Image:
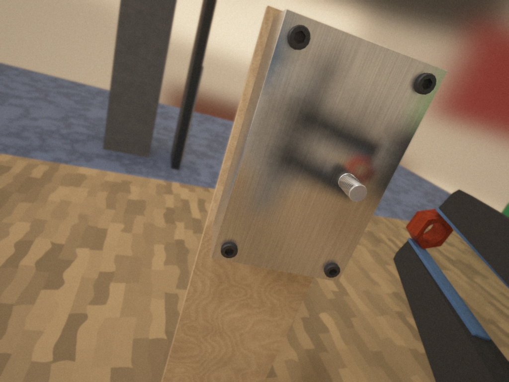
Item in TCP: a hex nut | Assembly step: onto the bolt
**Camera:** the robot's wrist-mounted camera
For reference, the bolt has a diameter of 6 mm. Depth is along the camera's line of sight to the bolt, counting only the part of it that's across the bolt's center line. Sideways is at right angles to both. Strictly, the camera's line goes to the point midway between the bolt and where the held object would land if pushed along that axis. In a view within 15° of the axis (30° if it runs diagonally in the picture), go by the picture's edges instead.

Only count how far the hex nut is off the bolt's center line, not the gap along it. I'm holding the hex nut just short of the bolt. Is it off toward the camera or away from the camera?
It's off away from the camera.
